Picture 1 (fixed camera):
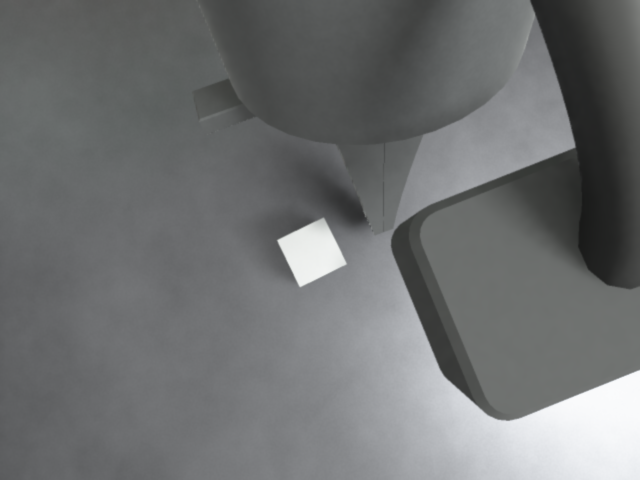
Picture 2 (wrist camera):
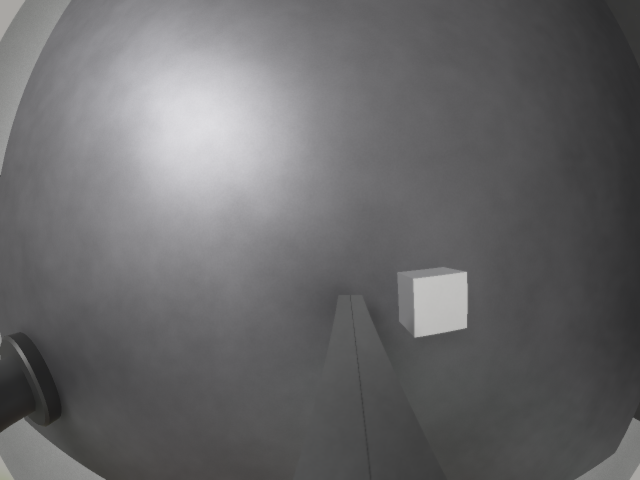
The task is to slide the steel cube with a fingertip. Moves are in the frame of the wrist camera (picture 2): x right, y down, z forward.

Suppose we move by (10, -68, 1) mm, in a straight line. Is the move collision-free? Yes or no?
Yes
